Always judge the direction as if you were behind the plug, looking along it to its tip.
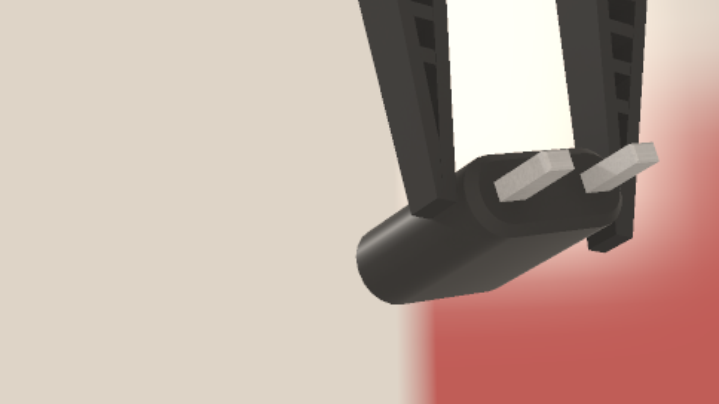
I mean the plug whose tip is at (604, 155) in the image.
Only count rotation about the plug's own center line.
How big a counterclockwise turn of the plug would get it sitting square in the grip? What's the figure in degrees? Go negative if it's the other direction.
15
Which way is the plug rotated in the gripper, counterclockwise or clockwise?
clockwise
